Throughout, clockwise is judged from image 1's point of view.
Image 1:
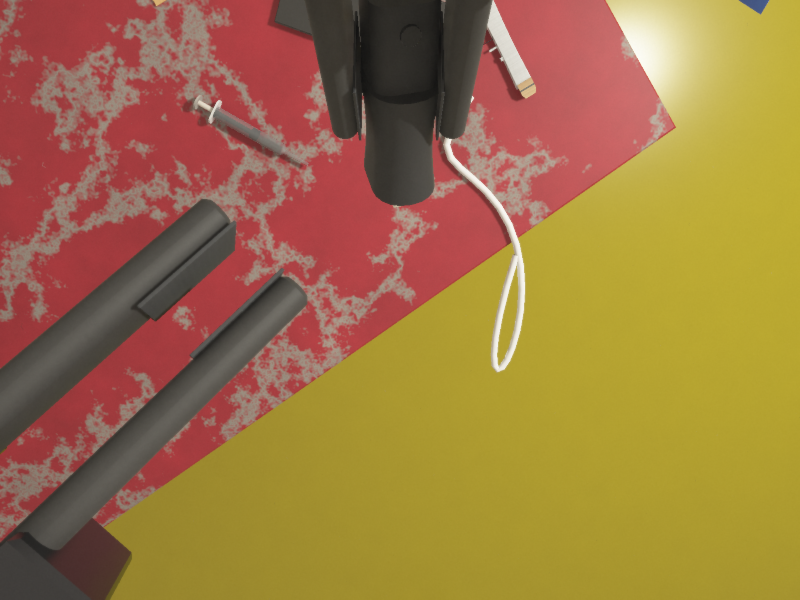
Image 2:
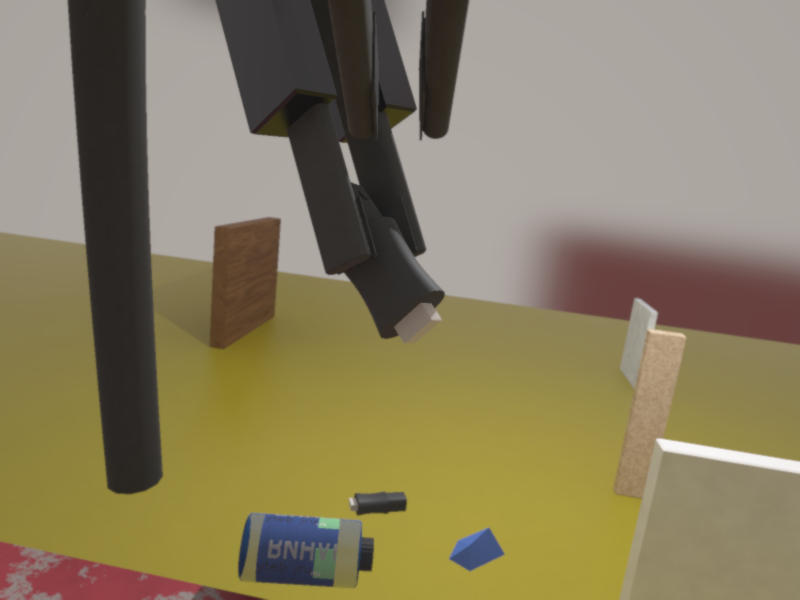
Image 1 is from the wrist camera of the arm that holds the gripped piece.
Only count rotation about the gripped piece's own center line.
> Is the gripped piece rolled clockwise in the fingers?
no
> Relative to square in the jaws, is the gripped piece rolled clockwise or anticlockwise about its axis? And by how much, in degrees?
15° anticlockwise
